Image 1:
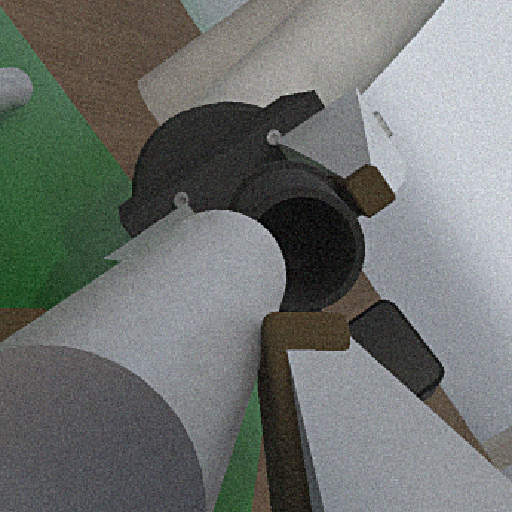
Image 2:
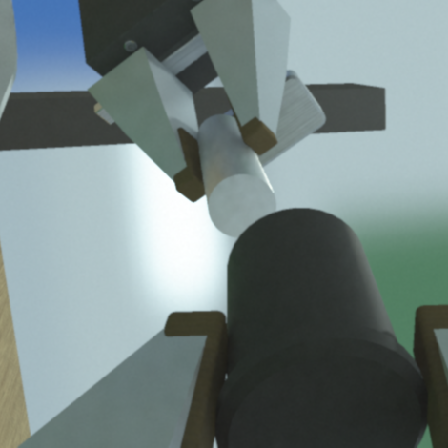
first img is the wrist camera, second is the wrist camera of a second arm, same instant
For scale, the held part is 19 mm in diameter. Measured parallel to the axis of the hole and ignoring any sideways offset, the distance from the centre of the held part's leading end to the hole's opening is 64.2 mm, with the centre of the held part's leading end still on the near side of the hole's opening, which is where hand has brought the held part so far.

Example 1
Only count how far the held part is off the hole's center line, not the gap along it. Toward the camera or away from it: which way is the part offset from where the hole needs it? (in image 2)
Away
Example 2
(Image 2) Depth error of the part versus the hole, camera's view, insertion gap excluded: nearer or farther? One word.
farther
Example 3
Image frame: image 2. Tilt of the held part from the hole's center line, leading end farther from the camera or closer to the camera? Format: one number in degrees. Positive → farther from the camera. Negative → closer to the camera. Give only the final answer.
-6
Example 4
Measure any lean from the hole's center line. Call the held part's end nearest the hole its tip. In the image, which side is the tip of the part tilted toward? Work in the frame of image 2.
Right
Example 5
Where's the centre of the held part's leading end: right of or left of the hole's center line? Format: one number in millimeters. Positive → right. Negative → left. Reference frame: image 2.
-10.7
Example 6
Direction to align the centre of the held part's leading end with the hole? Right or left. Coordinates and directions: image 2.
Right
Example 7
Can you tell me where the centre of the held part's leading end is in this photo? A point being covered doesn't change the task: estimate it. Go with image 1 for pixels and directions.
(219, 276)
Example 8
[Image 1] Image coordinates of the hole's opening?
(301, 250)
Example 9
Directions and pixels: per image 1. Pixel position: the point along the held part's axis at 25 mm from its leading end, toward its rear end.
(194, 309)
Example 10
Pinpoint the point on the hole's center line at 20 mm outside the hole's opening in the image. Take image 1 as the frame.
(311, 270)
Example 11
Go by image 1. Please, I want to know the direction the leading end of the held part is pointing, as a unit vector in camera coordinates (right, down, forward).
[0.08, -0.06, 1.00]
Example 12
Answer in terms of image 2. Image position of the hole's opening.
(297, 268)
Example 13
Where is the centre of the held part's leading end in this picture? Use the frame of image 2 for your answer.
(242, 206)
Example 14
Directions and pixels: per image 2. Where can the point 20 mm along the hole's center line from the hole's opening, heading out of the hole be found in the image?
(288, 221)
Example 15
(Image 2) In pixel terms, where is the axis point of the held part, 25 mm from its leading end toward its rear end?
(235, 181)
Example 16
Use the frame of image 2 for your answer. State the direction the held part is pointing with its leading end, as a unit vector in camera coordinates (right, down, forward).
[0.29, 0.33, -0.90]
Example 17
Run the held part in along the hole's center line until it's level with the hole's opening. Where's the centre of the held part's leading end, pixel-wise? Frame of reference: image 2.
(249, 345)
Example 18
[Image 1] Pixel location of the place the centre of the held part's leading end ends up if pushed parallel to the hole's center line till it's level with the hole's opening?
(216, 210)
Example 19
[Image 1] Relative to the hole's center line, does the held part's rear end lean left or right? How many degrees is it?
7° left
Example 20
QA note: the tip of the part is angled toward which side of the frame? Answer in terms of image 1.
Right
